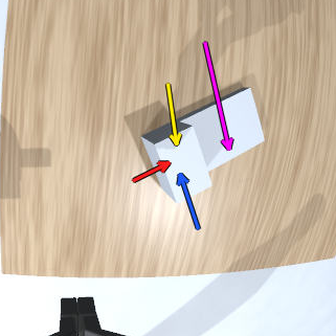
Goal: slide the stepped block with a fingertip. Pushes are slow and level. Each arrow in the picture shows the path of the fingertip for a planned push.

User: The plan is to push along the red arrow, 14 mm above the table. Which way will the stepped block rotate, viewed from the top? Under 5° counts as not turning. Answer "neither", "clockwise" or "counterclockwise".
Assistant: neither
